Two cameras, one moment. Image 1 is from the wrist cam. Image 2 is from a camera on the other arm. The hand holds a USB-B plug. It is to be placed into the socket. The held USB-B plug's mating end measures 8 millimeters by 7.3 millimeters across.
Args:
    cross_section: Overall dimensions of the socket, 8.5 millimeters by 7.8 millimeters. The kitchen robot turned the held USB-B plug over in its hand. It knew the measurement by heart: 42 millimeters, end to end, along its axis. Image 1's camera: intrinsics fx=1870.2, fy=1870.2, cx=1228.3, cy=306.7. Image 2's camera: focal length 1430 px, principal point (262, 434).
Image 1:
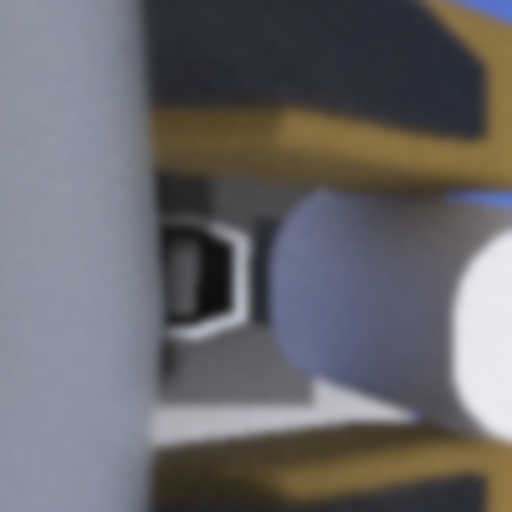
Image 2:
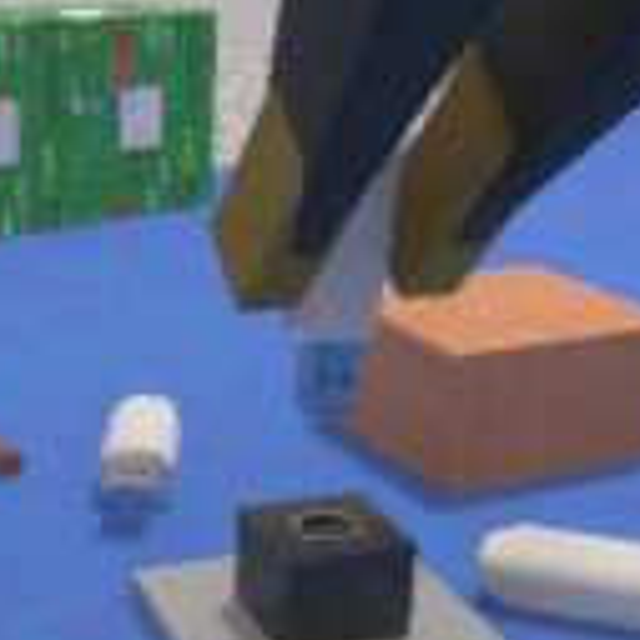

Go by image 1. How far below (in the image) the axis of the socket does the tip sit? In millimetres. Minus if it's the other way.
-0.4
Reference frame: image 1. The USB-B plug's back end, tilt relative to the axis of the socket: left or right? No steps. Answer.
Right
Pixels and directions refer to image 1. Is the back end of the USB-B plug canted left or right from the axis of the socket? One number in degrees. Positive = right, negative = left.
3
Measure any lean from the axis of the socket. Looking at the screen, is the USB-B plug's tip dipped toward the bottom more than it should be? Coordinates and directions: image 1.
No
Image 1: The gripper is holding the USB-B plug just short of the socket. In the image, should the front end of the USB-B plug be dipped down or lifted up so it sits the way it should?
down
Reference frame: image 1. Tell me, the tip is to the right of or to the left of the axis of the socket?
Right
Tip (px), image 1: (301, 269)
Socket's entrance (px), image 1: (183, 276)
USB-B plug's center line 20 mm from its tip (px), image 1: (403, 296)
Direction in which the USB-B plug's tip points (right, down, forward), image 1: [-0.70, -0.11, 0.70]
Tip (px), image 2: (318, 407)
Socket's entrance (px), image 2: (325, 525)
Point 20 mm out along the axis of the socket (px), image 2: (332, 405)
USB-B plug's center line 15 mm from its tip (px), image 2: (331, 312)
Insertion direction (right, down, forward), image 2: [-0.04, 0.93, 0.37]
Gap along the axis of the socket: 18.2 mm
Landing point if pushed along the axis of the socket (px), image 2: (312, 515)
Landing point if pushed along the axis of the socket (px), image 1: (236, 272)
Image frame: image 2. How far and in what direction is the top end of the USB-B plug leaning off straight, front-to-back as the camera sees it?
6° away from the camera
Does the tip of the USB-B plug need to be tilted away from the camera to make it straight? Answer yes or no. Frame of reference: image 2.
yes
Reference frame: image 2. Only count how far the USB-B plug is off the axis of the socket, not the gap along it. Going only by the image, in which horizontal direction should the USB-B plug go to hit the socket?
Rightward
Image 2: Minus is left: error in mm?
-2.1 mm
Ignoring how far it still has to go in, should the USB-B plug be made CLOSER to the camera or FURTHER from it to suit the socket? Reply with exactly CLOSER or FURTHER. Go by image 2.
CLOSER
